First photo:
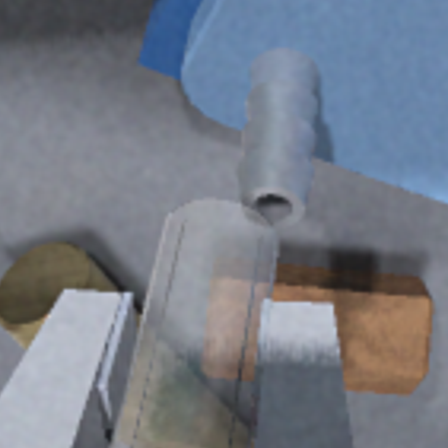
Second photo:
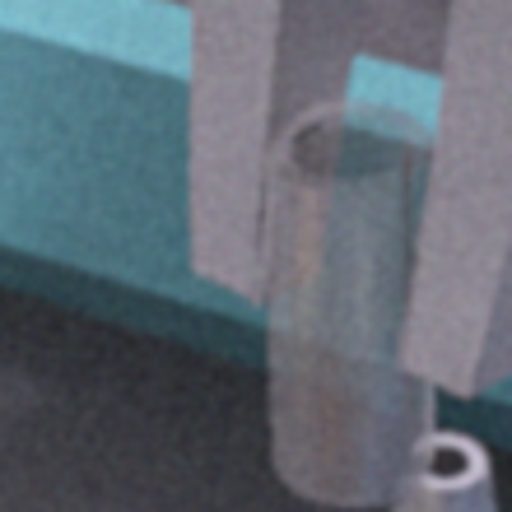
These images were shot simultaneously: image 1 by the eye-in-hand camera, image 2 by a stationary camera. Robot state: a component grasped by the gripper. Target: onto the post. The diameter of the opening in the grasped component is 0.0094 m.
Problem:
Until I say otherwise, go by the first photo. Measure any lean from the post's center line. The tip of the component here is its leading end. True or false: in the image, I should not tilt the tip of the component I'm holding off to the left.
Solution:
False
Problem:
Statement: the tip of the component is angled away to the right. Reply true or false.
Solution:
true
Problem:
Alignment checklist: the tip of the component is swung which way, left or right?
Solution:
right
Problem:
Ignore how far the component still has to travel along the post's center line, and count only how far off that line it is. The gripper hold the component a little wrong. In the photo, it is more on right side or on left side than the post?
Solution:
Left side
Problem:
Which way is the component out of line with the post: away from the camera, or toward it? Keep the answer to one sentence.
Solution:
It is out of line away from the camera.
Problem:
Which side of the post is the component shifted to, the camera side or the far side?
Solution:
The far side, 5.6 mm.
